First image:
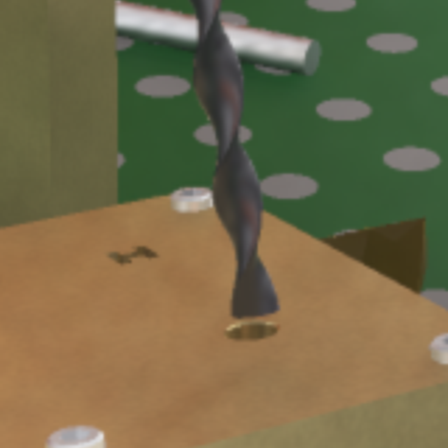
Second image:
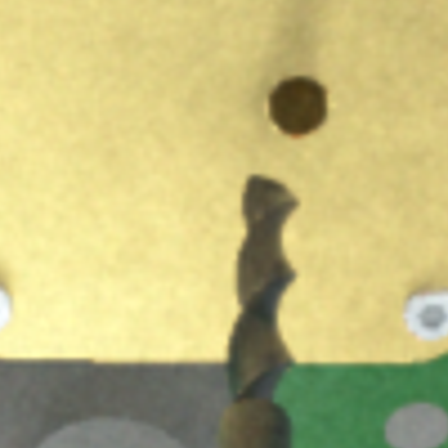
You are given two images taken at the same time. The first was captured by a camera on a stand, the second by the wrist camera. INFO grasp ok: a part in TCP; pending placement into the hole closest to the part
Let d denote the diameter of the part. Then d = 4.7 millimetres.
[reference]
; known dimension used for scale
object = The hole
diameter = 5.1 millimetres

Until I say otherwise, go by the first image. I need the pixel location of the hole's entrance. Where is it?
[251, 330]
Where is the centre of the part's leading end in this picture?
[255, 312]
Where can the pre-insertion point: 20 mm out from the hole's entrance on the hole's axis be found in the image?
[239, 133]
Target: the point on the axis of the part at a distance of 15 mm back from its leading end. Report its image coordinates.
[232, 166]
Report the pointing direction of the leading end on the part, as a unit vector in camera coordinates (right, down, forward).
[0.10, 0.95, 0.28]
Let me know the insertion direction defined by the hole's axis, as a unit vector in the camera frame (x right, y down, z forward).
[0.02, 0.98, 0.21]
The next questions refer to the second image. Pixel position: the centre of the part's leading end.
[272, 191]
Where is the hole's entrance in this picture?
[298, 106]
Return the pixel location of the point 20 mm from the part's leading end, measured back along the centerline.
[263, 319]
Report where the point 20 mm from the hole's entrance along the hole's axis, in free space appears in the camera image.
[323, 219]
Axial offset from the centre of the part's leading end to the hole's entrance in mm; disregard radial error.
3.9 mm
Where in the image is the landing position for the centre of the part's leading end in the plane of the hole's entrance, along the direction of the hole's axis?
[268, 171]
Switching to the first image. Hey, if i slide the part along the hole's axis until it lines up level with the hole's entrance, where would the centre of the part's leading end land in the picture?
[258, 351]
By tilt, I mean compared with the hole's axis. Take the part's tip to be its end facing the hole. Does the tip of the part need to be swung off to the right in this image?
No.
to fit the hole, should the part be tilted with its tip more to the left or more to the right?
left
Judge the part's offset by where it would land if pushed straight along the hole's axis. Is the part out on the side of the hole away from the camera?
No
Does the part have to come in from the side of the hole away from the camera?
No
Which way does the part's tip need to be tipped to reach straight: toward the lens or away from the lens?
Toward the lens, by 3.1°.
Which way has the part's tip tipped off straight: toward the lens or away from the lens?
Away from the lens, by 3.1°.
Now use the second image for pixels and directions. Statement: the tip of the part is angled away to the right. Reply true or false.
true
